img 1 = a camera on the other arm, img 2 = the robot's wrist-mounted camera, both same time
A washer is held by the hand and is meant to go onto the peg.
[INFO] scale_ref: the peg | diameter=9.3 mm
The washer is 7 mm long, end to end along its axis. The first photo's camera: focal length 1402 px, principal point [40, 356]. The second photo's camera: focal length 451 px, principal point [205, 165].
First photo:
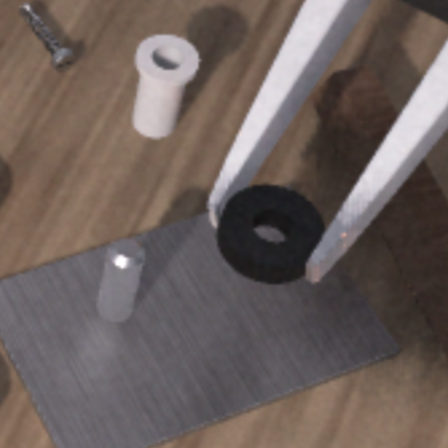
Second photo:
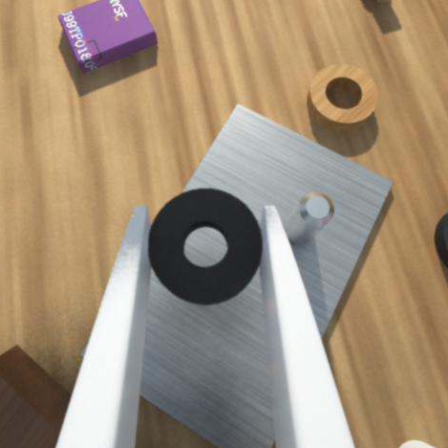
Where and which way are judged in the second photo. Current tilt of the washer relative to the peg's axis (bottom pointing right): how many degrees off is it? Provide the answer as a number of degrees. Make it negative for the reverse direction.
0
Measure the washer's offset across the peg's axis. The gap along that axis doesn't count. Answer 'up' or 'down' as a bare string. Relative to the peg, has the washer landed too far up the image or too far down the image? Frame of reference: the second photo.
down
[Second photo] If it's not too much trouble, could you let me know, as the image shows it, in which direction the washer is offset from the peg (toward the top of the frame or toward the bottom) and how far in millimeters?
Toward the bottom of the frame, 13.1 mm
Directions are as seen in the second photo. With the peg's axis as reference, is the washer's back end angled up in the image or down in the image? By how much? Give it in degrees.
down, 1°
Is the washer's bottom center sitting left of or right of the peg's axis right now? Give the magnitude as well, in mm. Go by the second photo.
left, 29.1 mm
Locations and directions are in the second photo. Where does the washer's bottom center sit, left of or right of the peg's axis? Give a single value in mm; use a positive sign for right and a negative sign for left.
-29.1
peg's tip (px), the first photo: [127, 248]
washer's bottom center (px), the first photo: [267, 242]
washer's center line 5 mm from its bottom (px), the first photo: [271, 229]
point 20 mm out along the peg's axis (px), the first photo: [138, 196]
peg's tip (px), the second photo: [317, 207]
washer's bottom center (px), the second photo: [205, 248]
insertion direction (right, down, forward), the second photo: [0.01, 0.36, 0.93]
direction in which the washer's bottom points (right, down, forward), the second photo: [0.02, 0.35, 0.94]
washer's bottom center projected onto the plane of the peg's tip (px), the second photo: [206, 258]
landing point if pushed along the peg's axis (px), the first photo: [256, 273]
